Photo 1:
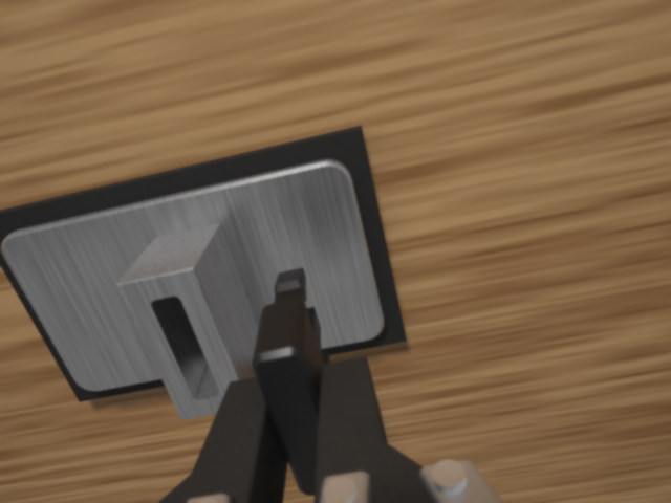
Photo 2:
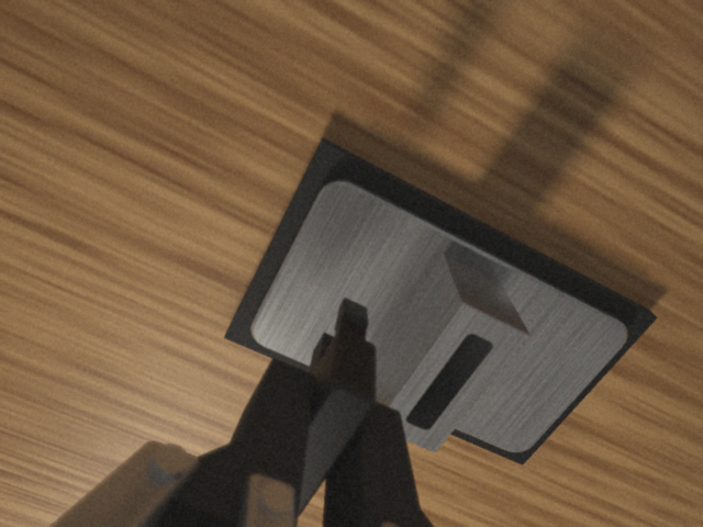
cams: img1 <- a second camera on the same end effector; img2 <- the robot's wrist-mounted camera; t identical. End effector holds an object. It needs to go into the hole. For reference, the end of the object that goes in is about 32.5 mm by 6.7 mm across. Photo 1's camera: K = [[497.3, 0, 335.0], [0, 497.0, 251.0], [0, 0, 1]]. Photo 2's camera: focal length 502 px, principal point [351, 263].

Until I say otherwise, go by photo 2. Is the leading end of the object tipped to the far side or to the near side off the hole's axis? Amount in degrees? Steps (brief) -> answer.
If it were straight, the object would be seen about 34° from end-on
It's seen about 33° from end-on
Its back end leans 34 - 33 = 1° to the near side, so its leading end points to the far side
Answer: Far side, 1°
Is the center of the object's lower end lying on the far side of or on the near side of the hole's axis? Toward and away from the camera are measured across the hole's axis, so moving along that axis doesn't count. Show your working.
Photo 2: leading end at [330, 345], hole at [447, 384]
Photo 1: leading end at [305, 318], hole at [186, 350]
Let g be the gap along the axis, d the offset away from photo 2's camera, and s the offset to the right in photo 2
s ≈ -30.2 mm
In photo 2 it looks -15.8 mm out along the axis: 0.64 g + 0.76 d + 0.13 s = -15.8
In photo 1 it looks -18.4 mm out along the axis: 0.64 g - 0.21 d + 0.74 s = -18.4
Solving: g = 0.8 mm, d = -16.3 mm
Answer: Near side
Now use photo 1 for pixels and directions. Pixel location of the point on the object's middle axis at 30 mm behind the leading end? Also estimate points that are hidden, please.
[302, 397]
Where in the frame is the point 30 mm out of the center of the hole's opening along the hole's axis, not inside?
[148, 433]
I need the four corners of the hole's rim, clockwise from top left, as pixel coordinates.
[148, 301], [178, 295], [221, 395], [194, 400]
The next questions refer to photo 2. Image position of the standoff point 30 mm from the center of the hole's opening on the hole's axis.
[470, 471]
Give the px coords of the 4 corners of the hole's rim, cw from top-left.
[469, 331], [495, 344], [428, 431], [403, 421]
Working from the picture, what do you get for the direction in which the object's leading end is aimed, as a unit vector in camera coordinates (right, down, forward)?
[0.05, -0.40, 0.92]
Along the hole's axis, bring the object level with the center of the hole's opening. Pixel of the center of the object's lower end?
[330, 343]
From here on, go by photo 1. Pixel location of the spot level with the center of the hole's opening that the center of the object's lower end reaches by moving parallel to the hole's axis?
[305, 316]
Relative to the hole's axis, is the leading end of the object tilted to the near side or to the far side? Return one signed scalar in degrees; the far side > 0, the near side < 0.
1
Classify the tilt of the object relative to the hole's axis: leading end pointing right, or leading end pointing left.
Left
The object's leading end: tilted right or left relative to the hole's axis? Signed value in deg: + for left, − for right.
2
